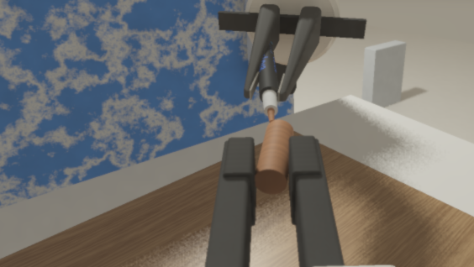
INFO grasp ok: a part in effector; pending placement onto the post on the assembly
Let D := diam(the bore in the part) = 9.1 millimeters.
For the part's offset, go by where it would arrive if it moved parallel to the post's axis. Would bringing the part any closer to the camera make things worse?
Yes

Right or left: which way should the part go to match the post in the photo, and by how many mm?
Left, 3.4 mm

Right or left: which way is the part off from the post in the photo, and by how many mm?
Right, 3.4 mm

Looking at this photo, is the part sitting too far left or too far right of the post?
It's sitting too far right.

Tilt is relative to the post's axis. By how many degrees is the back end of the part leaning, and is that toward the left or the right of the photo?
10°, toward the left.
